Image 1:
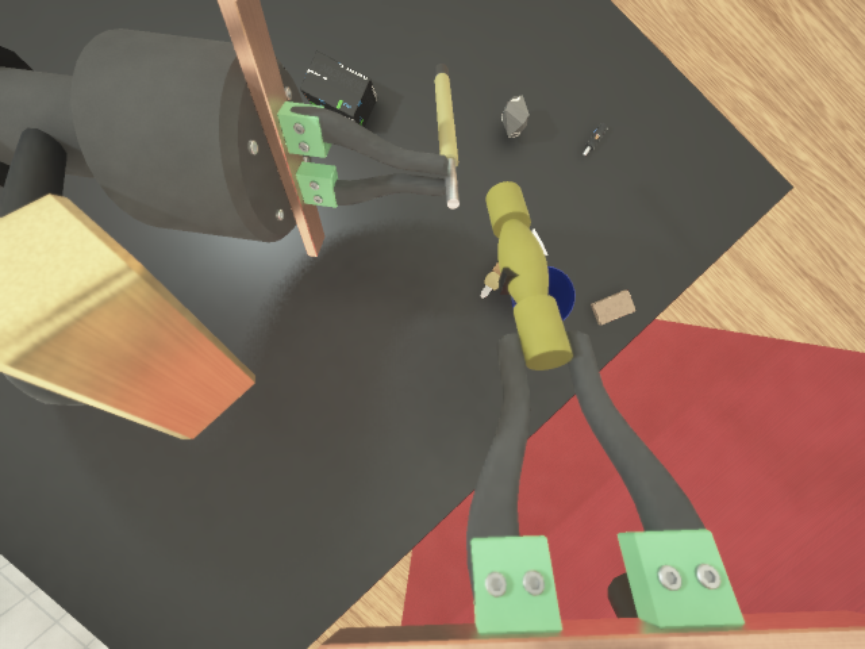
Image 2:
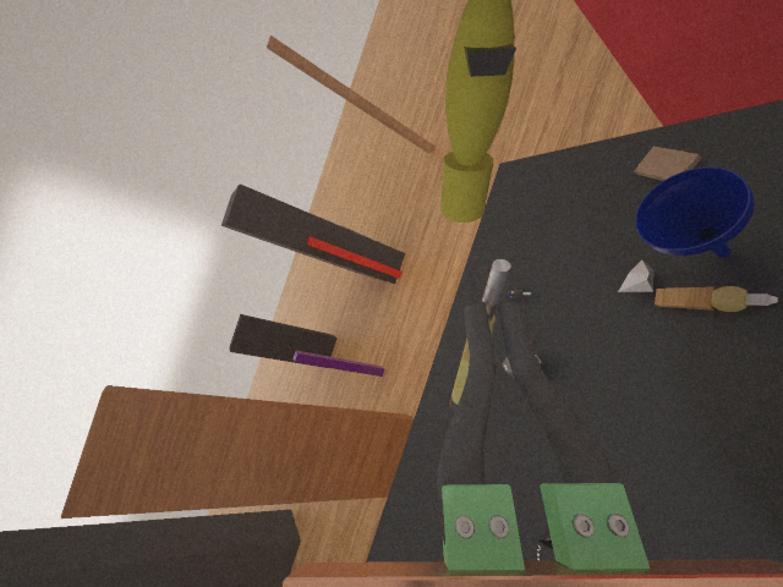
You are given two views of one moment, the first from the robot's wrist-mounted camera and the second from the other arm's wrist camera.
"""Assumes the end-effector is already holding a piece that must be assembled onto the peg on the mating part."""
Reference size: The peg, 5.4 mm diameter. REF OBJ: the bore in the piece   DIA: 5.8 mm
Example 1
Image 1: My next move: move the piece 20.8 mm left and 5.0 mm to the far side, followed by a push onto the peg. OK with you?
No. Tilt the piece's tail end 2.9° left, pivoting on its leading end. Then make that move, and guide it straight on.
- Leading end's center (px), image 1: (503, 196)
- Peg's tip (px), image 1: (453, 203)
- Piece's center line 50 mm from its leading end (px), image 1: (531, 297)
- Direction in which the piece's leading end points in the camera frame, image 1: [-0.08, -0.85, 0.52]
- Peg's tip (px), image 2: (501, 265)
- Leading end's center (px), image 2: (461, 210)
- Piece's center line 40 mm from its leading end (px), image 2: (480, 65)
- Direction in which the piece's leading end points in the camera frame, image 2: [0.05, 0.67, 0.74]
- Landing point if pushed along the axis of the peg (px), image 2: (459, 227)
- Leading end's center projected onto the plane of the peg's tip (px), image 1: (501, 184)
